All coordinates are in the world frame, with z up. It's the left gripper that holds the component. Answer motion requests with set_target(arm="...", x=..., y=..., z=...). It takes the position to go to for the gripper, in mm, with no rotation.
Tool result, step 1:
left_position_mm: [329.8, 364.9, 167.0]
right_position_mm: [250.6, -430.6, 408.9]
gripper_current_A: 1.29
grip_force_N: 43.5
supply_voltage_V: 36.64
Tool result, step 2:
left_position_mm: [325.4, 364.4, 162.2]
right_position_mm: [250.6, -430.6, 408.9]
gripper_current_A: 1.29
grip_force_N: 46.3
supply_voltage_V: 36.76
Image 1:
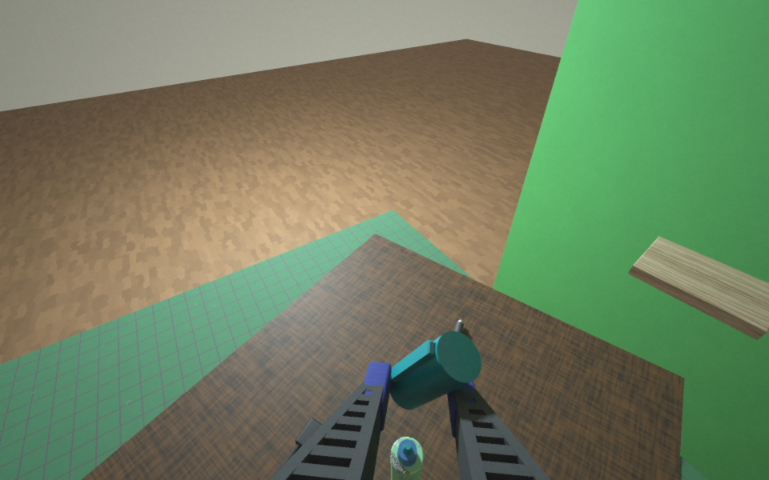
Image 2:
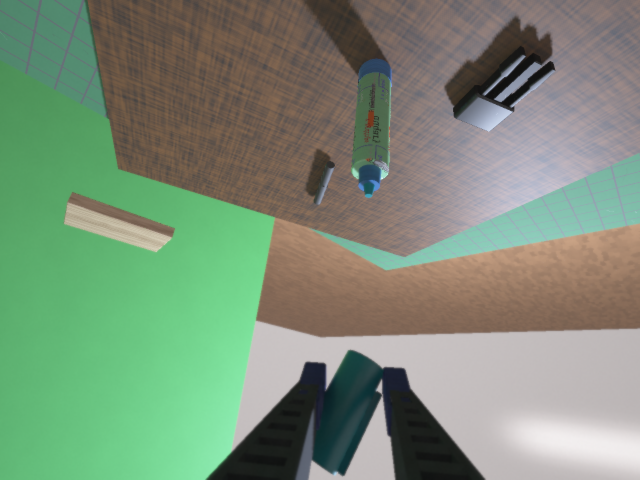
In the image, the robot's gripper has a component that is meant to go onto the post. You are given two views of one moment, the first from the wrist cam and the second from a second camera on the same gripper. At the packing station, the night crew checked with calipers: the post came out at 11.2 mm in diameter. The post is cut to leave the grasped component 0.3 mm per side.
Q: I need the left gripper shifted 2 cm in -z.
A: set_target(arm="left", x=325.4, y=364.4, z=142.2)
